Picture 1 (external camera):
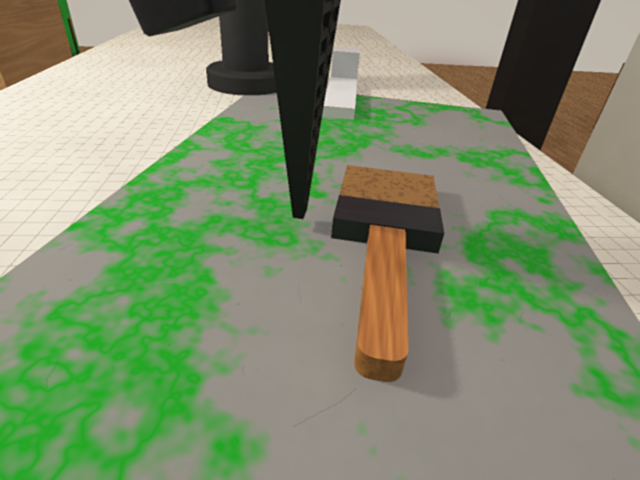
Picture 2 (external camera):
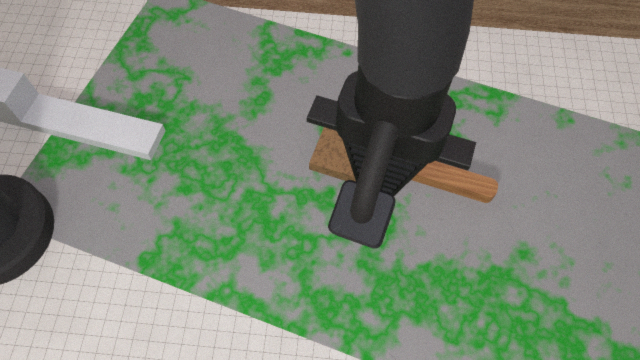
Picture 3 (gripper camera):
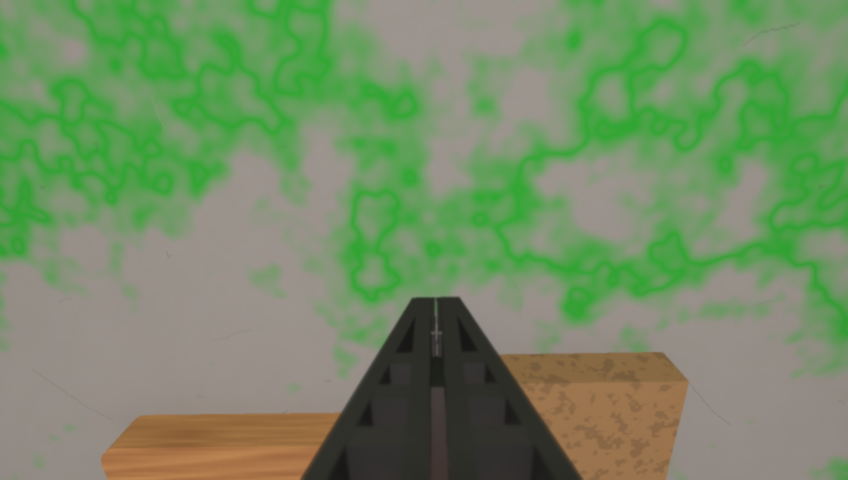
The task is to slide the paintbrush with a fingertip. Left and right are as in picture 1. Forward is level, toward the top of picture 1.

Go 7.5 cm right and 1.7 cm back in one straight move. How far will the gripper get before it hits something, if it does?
About 1.6 cm
